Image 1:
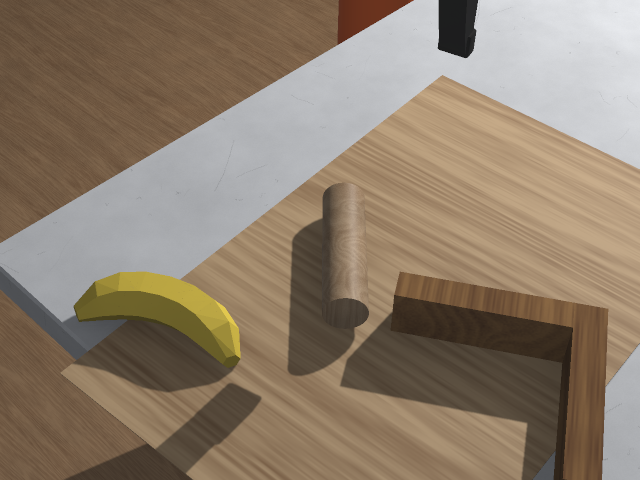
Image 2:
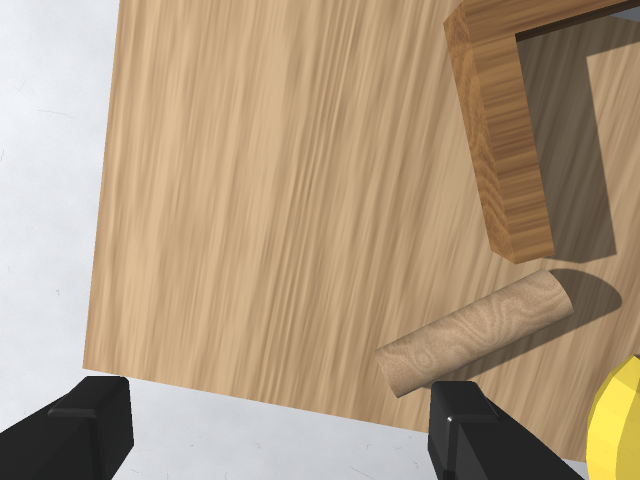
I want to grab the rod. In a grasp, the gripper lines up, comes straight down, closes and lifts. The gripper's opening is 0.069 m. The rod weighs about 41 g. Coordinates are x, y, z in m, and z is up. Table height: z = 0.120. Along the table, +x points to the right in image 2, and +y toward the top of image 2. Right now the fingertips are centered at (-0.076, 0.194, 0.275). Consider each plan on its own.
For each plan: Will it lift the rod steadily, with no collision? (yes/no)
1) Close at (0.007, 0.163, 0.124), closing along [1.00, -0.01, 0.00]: no
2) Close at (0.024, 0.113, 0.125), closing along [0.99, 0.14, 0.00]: no
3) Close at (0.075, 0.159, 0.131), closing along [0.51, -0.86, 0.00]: no
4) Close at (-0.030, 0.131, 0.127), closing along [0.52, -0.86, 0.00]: yes
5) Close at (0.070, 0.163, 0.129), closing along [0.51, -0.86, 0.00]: no
